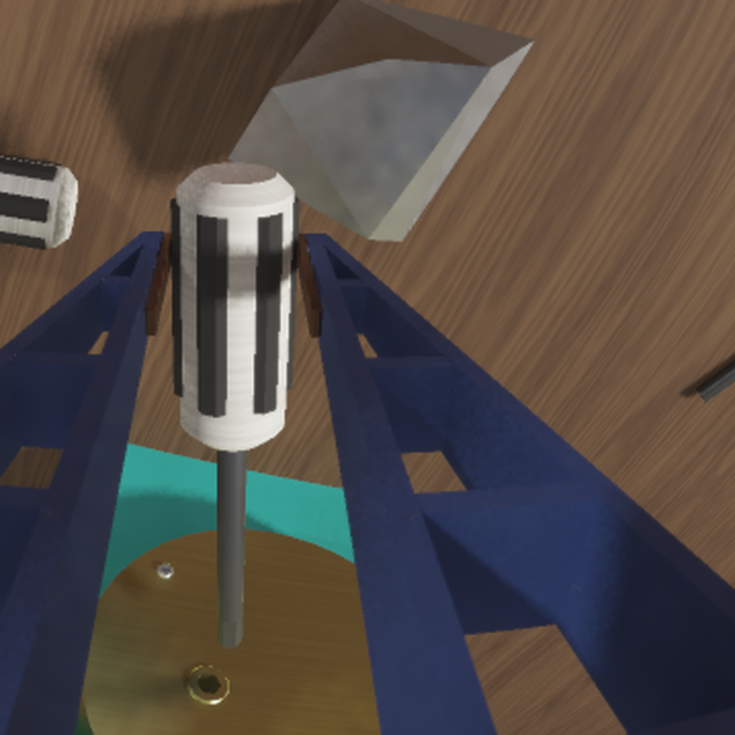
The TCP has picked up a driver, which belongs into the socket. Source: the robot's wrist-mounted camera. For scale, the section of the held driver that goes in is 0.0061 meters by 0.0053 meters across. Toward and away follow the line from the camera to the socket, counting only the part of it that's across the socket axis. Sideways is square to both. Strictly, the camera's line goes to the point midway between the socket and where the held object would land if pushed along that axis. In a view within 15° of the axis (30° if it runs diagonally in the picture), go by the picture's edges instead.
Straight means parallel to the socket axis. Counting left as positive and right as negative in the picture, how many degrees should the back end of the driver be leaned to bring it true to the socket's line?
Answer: -21°
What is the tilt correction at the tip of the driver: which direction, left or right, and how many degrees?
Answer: Left, 21°
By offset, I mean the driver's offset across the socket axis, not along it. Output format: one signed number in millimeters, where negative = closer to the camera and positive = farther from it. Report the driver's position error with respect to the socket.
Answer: 6.4
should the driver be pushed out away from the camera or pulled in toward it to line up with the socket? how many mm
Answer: pulled in toward the camera, 6.4 mm
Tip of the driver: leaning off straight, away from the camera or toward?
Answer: Toward
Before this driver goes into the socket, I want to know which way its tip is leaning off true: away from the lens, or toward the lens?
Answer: Toward the lens
